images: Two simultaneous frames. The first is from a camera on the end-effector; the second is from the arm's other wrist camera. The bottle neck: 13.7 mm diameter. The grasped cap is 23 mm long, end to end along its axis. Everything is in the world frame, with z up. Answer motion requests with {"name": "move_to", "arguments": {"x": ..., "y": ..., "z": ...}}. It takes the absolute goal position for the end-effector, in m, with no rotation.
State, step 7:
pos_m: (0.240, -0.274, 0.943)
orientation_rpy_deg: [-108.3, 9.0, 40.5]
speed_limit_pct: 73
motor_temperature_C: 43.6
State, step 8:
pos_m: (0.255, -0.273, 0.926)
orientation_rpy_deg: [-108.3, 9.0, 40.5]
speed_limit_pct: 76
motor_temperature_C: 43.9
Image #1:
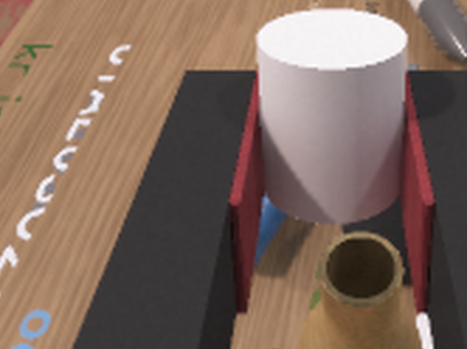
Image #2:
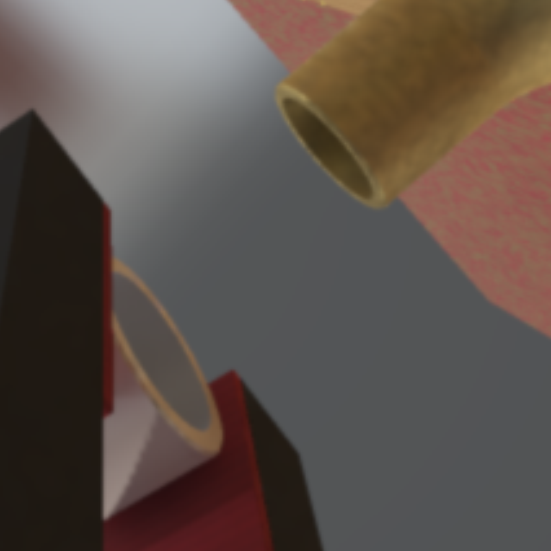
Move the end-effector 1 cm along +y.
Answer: {"name": "move_to", "arguments": {"x": 0.255, "y": -0.263, "z": 0.926}}
